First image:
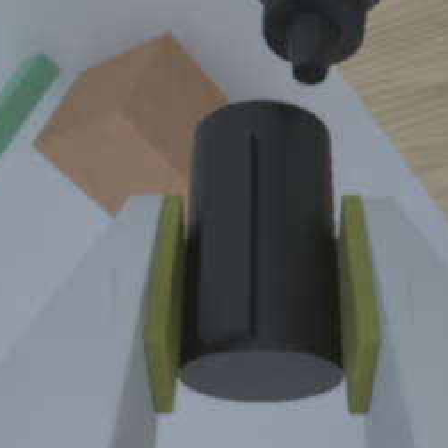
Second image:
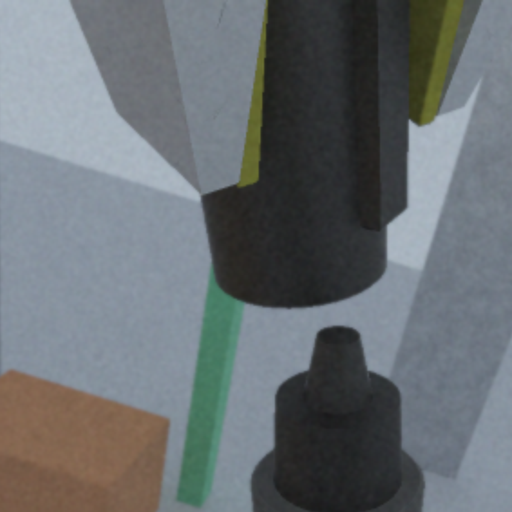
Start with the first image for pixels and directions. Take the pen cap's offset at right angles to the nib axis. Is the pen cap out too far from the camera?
Yes

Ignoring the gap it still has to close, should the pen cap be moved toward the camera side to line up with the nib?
Yes

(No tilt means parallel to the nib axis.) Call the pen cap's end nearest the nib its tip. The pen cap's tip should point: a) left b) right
b

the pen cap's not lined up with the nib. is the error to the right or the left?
to the left
